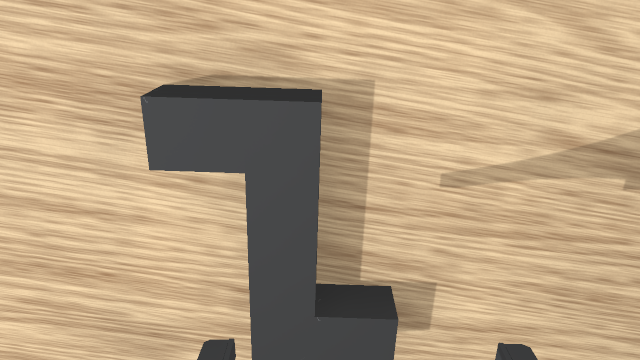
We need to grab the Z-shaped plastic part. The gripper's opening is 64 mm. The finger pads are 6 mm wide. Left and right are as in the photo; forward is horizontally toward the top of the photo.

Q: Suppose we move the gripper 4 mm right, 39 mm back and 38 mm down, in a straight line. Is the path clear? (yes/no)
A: yes

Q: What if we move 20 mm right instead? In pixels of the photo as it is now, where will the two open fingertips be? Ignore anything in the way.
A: (316, 348) and (578, 352)
